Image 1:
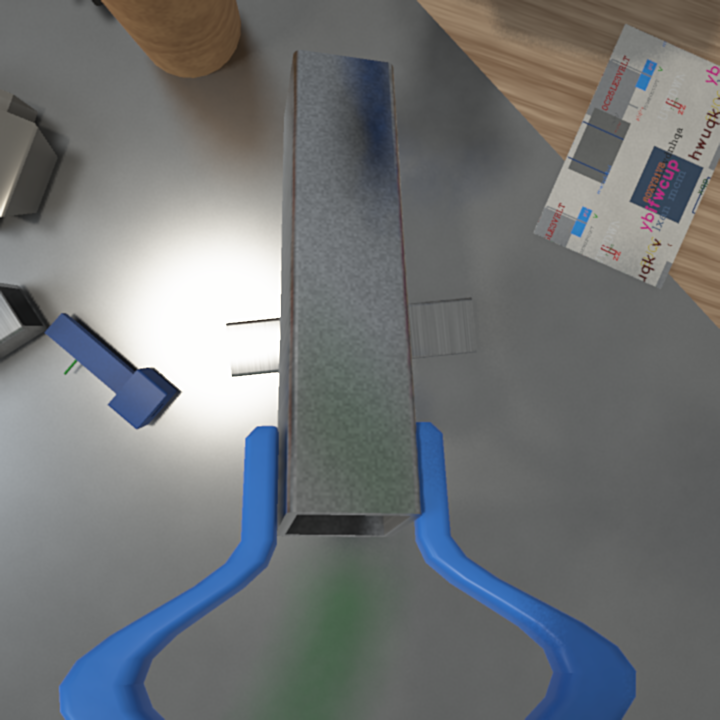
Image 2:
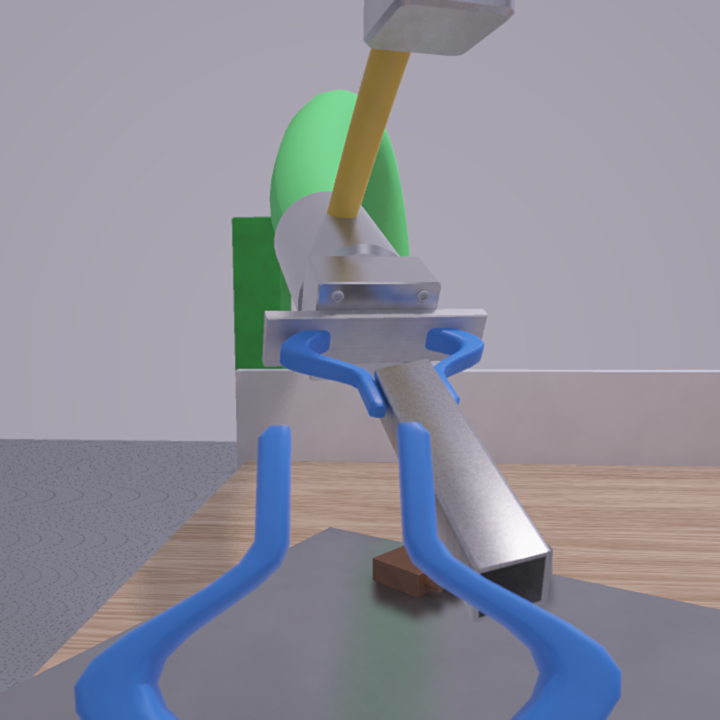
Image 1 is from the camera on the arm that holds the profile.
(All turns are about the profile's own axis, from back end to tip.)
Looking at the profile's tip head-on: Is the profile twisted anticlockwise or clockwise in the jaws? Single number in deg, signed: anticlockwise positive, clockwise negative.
11

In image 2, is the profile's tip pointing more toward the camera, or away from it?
toward
